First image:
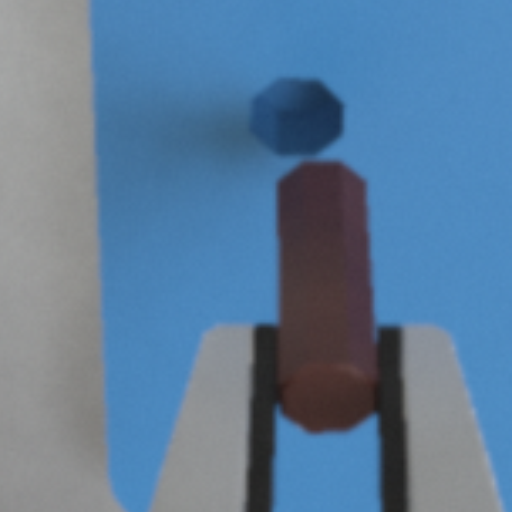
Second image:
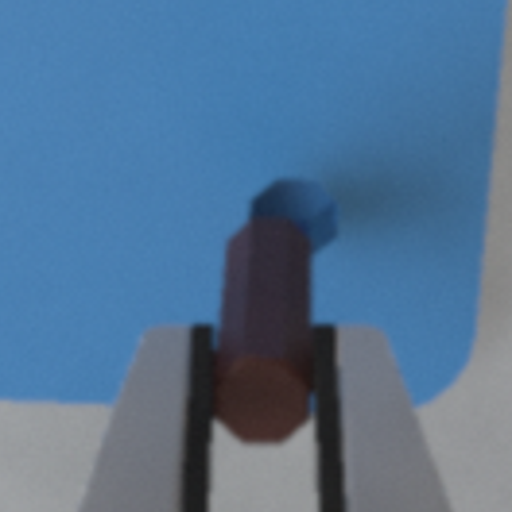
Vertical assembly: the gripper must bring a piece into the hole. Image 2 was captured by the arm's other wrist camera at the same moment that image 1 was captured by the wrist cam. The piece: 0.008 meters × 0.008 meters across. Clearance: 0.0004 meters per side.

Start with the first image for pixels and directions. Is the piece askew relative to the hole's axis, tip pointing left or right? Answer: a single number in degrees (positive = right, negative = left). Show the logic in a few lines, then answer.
Tip at (321, 192)
20 mm back along its center line: (326, 346)
If it were straight, that would be at (320, 337)
The difference has a component of 6.7 px right
At about 12.2 px/mm, that's 6.7 / 12.2 = 0.5 mm
Its back end leans asin(0.5 / 20) = 1° that way, so its tip points left
Answer: -1

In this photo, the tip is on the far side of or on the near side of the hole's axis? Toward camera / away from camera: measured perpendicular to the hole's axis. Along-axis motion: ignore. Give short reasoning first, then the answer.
The first image: tip at (321, 192), hole at (296, 118)
The second image: tip at (269, 254), hole at (293, 219)
Let g be the gap along the axis, d the offset away from the first image's camera, and s the offset to the right in the first image
s ≈ 2.4 mm
In the first image it looks 6.5 mm out along the axis: 0.56 g + 0.83 d - 0.01 s = 6.5
In the second image it looks 3.2 mm out along the axis: 0.48 g - 0.87 d - 0.04 s = 3.2
Solving: g = 9.5 mm, d = 1.5 mm
Answer: far side

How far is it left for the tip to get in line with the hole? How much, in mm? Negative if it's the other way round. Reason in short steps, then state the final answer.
Tip at (321, 192), hole at (296, 118)
Gap along the axis ≈ 9.5 mm
Pushed straight in, it lands at (321, 131)
Its miss has a component of 25.3 px right
Scale that way ≈ 10.72 px/mm
Offset = 25.3 / 10.72 = 2.4 mm
Answer: +2.4

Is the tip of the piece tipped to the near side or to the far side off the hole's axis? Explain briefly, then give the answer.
Tip at (321, 192)
20 mm back along its center line: (326, 346)
If it were straight, that would be at (320, 337)
The difference has a component of 9.6 px to the far side
At about 9.23 px/mm, that's 9.6 / 9.23 = 1.0 mm
Its back end leans asin(1.0 / 20) = 3° that way, so its tip points to the near side
Answer: near side

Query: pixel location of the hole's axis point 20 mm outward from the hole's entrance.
(293, 250)

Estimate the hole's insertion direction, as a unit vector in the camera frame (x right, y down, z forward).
[-0.02, -0.67, 0.74]

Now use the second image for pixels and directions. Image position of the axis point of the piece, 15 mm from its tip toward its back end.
(265, 334)

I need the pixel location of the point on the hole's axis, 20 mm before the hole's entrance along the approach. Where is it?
(296, 329)

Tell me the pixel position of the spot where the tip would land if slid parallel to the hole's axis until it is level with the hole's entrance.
(269, 205)
